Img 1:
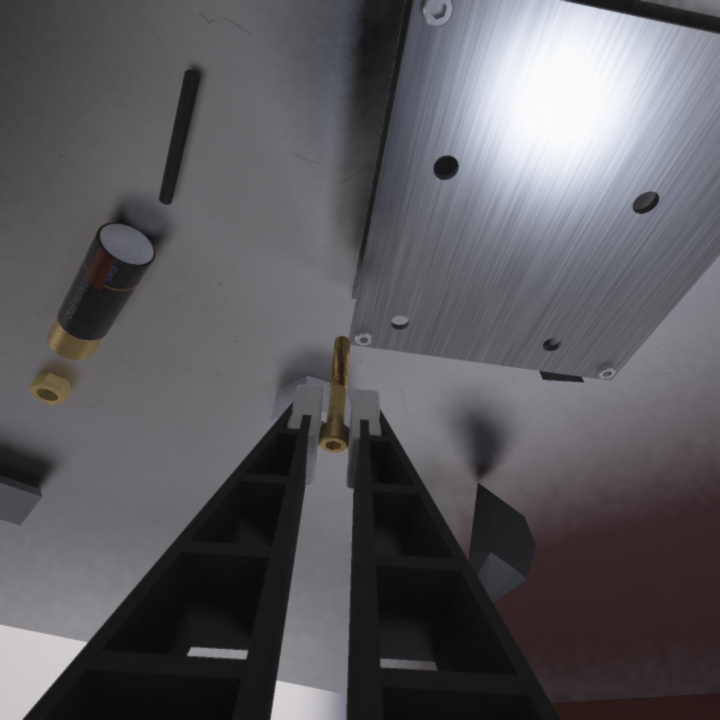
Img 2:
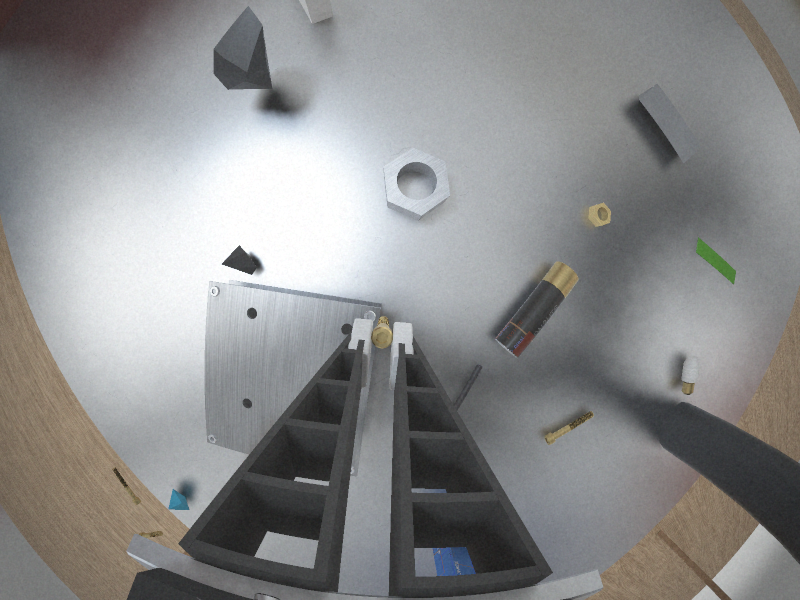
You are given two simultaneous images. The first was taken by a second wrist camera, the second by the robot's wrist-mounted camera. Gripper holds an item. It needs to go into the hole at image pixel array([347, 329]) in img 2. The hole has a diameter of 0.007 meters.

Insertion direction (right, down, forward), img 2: [-0.04, -0.08, 1.00]
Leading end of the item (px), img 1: (342, 341)
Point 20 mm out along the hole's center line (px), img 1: (400, 362)
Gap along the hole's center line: 5.0 mm
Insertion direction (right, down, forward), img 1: [0.04, -0.73, 0.68]
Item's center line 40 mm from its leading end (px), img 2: (382, 335)
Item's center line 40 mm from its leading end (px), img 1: (334, 431)
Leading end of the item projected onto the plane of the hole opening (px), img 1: (343, 331)

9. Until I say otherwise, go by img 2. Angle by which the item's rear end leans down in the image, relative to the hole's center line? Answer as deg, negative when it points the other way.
0
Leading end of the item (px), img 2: (383, 321)
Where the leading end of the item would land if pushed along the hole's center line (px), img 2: (383, 320)

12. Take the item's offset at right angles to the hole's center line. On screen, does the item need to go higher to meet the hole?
No

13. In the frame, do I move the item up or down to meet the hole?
down
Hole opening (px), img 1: (399, 322)
